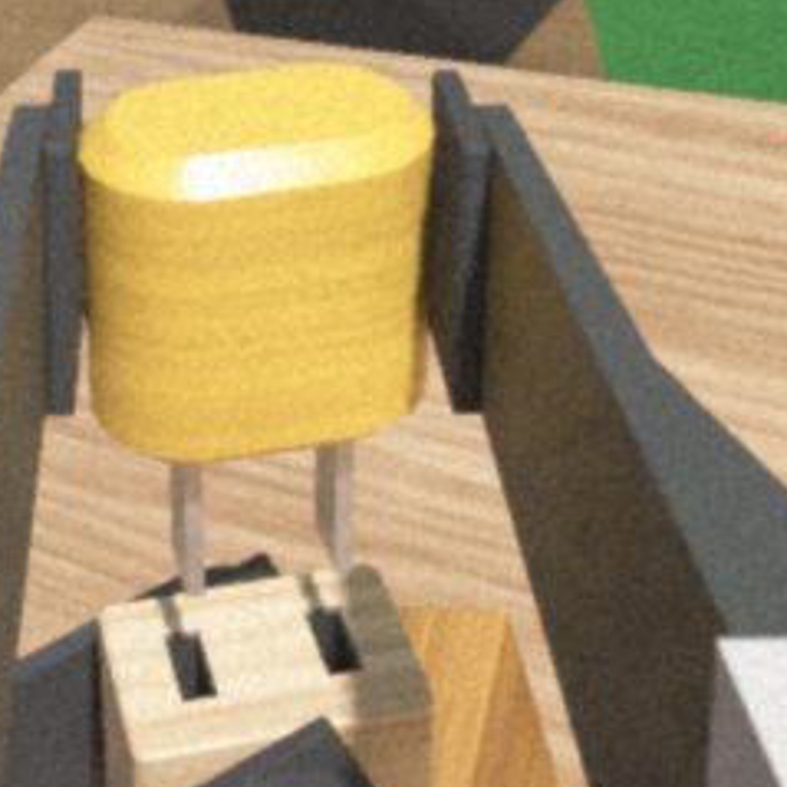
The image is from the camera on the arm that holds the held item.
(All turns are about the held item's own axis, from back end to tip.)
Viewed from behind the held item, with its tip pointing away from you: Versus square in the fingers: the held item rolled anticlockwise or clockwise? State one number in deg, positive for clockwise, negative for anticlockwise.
-11.7

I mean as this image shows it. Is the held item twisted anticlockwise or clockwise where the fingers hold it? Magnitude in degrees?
Anticlockwise, 11.7°

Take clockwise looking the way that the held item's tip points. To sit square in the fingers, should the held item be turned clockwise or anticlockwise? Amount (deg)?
Clockwise, 11.7°

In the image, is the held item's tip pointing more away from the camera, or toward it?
Away
